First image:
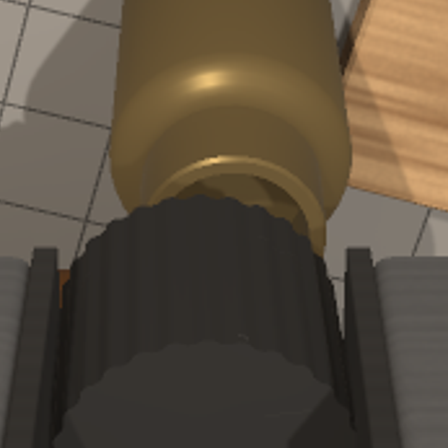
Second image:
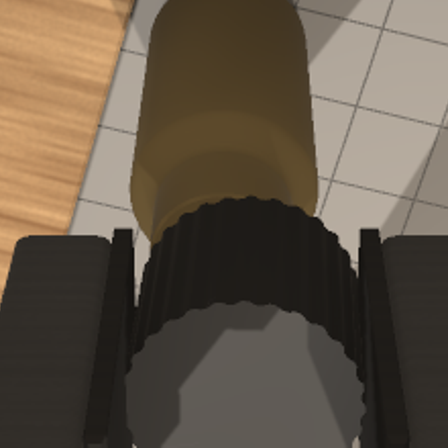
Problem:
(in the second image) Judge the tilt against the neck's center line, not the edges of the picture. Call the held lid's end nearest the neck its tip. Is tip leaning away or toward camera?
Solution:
away
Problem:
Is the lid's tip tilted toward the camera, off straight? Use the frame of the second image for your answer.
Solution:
No.
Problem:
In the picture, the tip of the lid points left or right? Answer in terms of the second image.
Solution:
right
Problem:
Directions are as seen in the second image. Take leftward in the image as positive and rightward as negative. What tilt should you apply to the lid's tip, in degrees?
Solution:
2.0°
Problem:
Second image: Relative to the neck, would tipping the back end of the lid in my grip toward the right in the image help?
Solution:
Yes
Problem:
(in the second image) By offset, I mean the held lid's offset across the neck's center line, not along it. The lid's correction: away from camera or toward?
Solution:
Away from the camera.
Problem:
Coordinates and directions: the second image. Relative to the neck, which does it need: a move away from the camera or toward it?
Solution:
away
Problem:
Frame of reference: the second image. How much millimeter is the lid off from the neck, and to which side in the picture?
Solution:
3 mm to the right
